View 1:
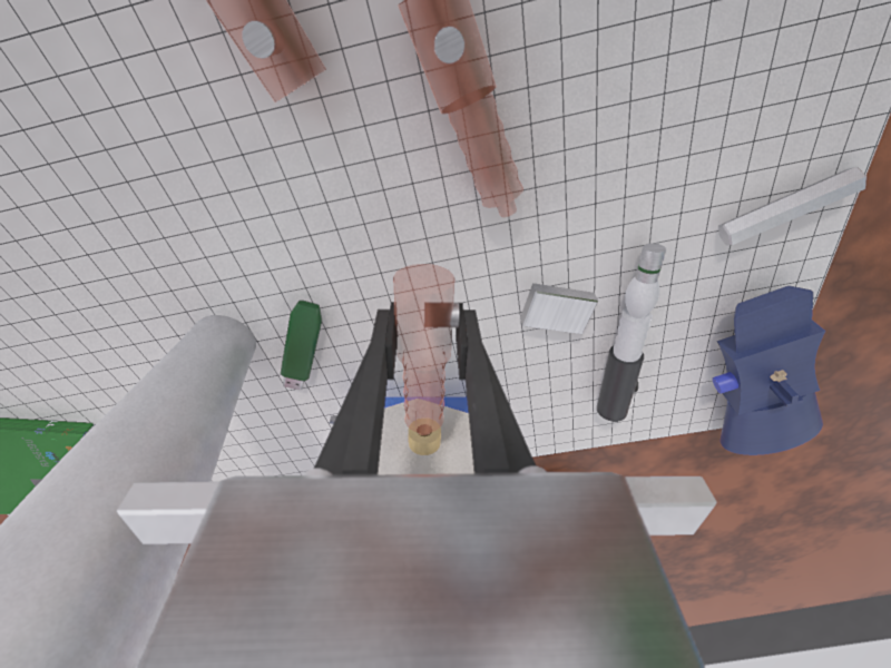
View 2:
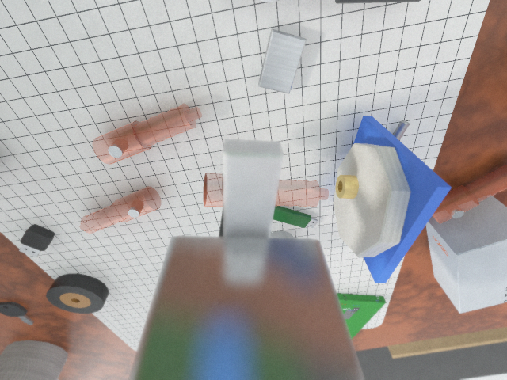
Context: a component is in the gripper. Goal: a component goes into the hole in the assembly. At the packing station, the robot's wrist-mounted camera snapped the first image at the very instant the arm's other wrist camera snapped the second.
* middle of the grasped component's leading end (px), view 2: (326, 194)
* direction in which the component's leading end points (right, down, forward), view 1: [-0.03, 0.79, 0.61]
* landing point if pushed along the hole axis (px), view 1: (424, 445)
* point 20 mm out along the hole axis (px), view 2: (301, 185)

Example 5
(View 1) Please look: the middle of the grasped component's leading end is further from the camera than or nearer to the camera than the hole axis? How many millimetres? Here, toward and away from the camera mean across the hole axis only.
nearer, 6.9 mm

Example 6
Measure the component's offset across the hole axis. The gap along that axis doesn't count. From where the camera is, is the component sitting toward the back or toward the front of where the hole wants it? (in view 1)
front
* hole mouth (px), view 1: (424, 430)
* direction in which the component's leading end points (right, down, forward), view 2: [1.00, 0.04, 0.07]
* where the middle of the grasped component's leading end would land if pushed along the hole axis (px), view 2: (344, 194)
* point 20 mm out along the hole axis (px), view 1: (424, 391)
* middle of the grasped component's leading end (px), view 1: (424, 429)
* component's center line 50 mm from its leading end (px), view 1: (424, 306)
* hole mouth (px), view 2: (340, 186)
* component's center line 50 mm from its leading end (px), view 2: (223, 190)
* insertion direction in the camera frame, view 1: [-0.03, 0.79, 0.61]
